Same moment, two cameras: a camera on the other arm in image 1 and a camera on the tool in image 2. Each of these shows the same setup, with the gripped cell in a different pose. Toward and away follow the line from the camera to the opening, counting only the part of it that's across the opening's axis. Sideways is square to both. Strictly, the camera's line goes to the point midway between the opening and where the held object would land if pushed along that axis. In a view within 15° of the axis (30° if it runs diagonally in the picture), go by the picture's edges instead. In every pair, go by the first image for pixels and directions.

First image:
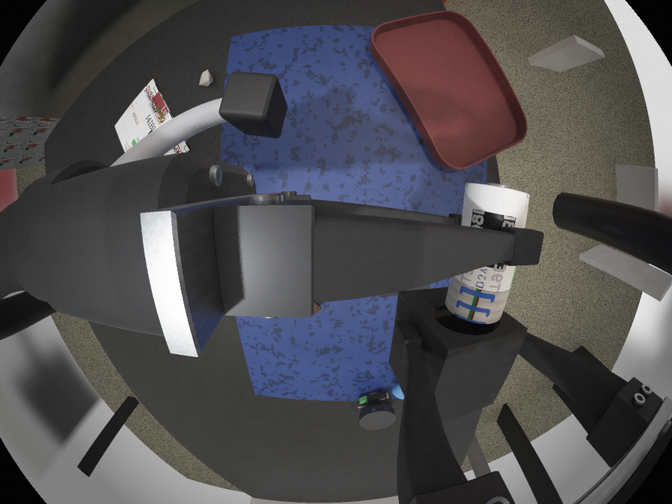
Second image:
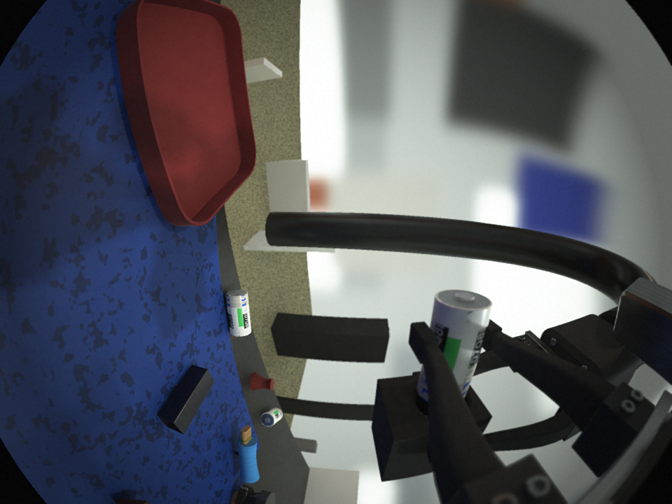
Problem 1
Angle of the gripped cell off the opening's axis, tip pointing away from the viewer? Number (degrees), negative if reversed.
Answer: 0.0

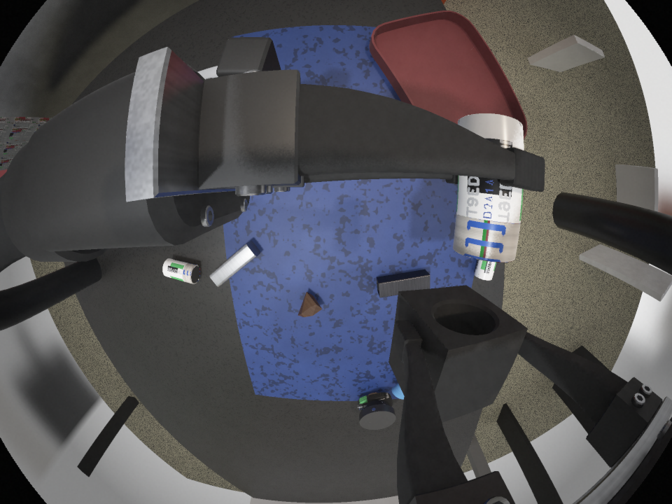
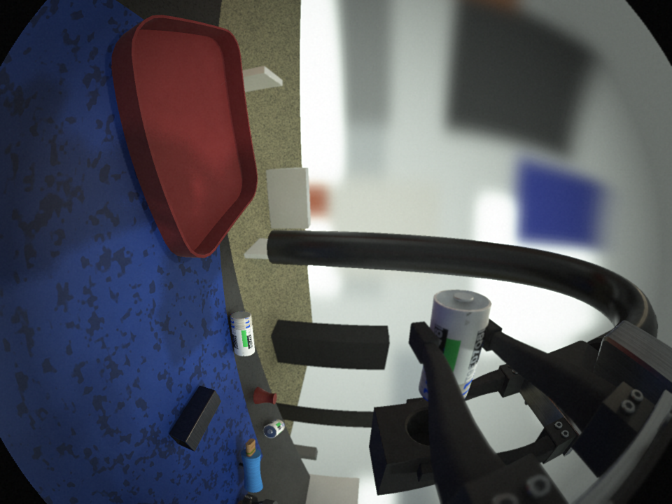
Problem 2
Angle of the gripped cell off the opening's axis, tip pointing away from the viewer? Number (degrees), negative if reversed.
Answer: 0.0

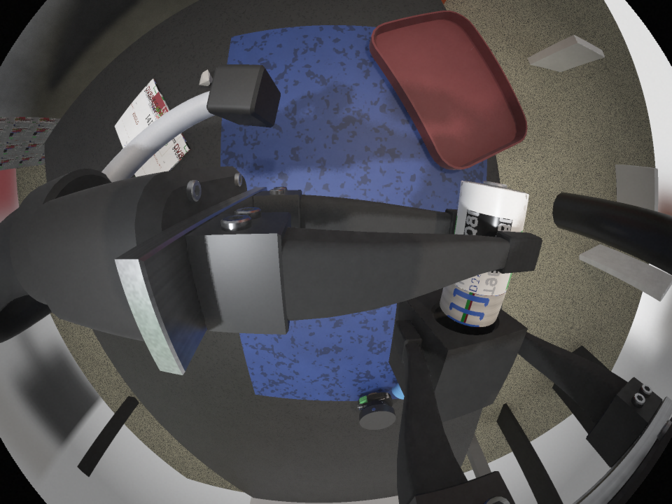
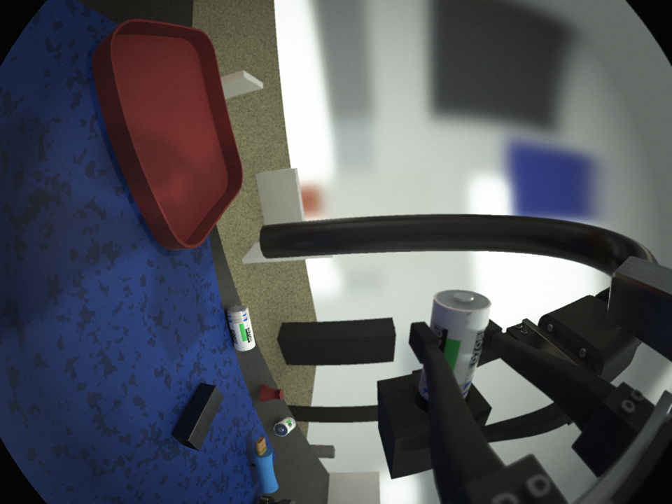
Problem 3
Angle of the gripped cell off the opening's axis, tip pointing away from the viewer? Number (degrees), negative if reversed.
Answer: 4.0

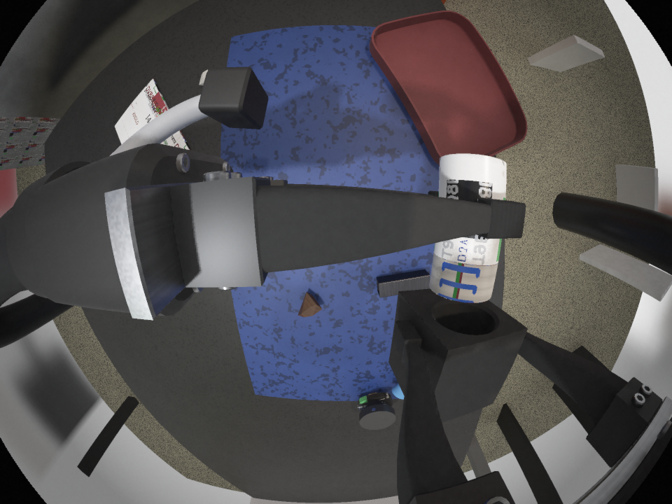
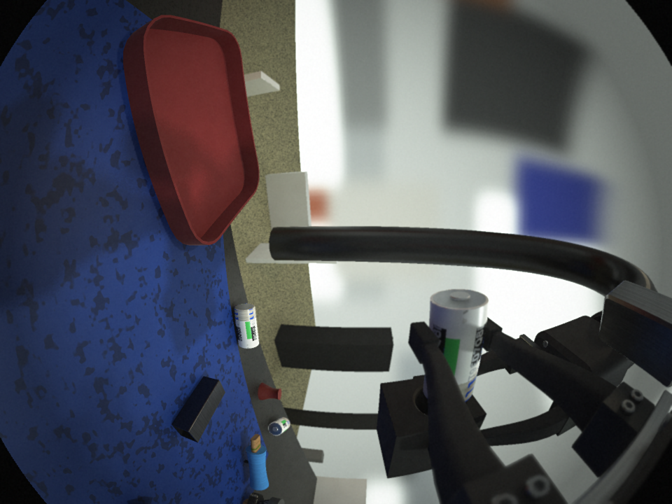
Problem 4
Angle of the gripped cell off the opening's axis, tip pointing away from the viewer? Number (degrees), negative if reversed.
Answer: -2.7

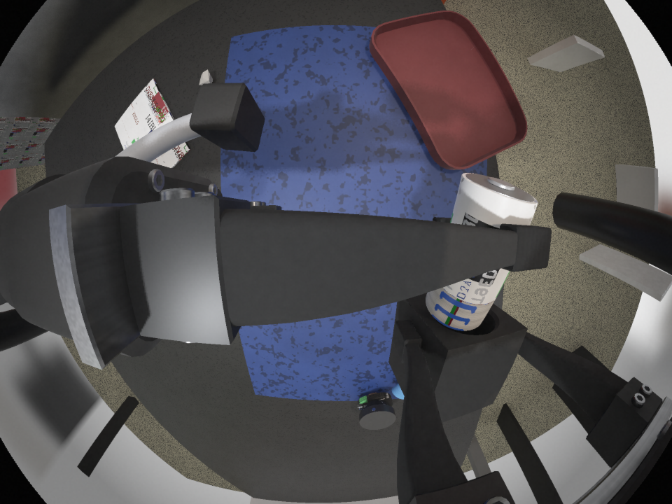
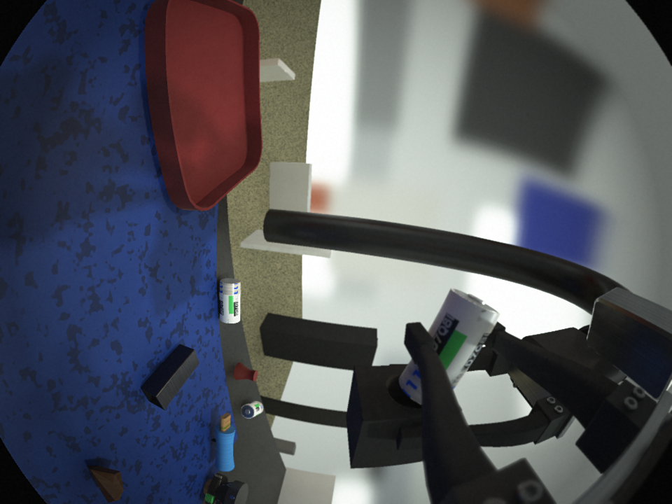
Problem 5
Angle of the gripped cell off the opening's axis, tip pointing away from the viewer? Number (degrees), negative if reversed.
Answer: 13.9
